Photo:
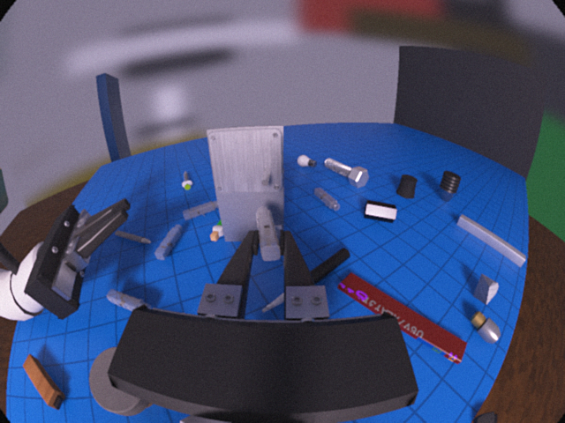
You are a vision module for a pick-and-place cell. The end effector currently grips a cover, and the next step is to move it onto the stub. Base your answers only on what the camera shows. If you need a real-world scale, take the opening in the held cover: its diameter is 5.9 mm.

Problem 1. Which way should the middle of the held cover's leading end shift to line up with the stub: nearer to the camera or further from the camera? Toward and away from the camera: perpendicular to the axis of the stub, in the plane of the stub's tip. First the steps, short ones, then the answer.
Leading end at (262, 212), stub at (265, 182)
Gap along the axis ≈ 11.7 mm
Pushed straight on, it lands at (264, 204)
Its miss has a component of 21.3 px further from the camera
Scale that way ≈ 1.11 px/mm
Offset = 21.3 / 1.11 = 19.2 mm
Answer: Nearer

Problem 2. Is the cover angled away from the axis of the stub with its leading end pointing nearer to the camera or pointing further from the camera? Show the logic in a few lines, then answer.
Leading end at (262, 212)
50 mm back along its center line: (270, 251)
If it were straight, that would be at (256, 258)
The difference has a component of 7.6 px nearer to the camera
At about 1.23 px/mm, that's 7.6 / 1.23 = 6.2 mm
Its tail end leans asin(6.2 / 50) = 7° that way, so its leading end points further from the camera
Answer: Further
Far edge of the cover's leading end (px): (262, 217)
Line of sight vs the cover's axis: 27°
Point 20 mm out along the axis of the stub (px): (262, 195)
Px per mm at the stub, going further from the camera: 1.2
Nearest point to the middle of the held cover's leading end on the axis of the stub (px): (263, 189)
